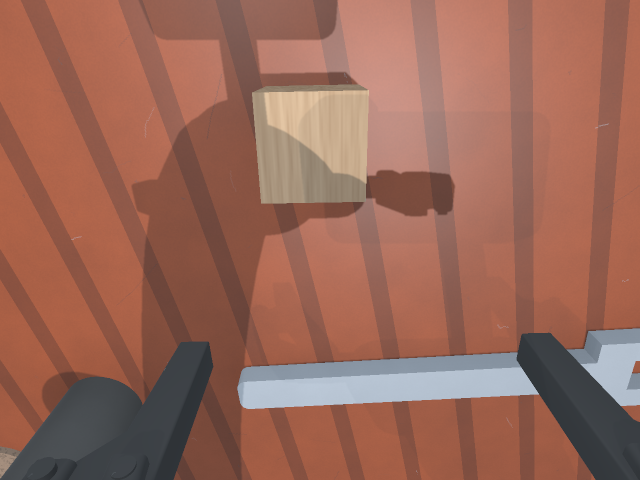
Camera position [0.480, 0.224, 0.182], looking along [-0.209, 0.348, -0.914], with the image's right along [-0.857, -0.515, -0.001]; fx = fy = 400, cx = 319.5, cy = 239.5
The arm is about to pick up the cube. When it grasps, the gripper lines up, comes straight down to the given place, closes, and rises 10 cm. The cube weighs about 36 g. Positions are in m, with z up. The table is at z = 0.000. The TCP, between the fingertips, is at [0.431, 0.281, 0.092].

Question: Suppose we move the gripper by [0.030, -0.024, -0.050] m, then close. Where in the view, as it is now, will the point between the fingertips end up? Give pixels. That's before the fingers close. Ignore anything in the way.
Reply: [316, 178]

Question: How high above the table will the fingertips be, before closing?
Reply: 0.042 m

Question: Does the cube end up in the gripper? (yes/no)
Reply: no

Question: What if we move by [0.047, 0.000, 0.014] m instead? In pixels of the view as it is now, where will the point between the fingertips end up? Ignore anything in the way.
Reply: [197, 305]

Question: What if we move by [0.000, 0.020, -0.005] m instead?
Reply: [327, 385]
